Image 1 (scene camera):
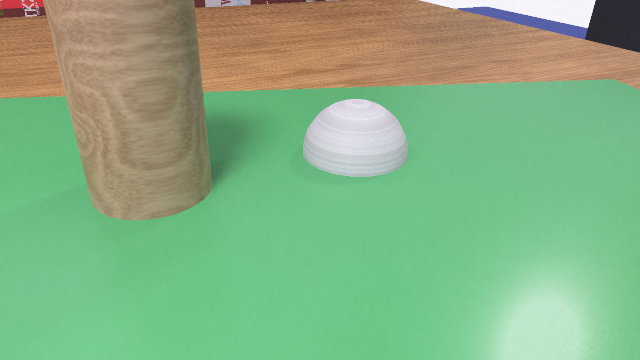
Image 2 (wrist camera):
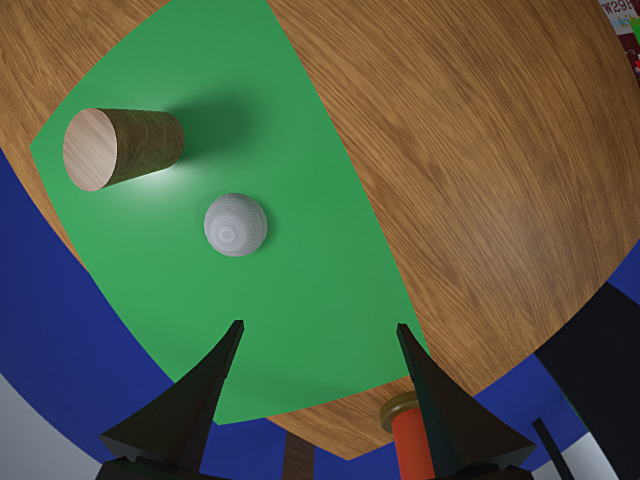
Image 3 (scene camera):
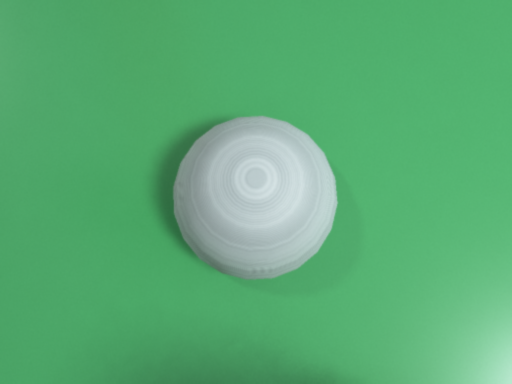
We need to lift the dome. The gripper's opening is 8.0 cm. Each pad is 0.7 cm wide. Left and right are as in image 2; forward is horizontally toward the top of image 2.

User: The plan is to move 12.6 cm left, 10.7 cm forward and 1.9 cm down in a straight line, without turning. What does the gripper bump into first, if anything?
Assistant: Nothing
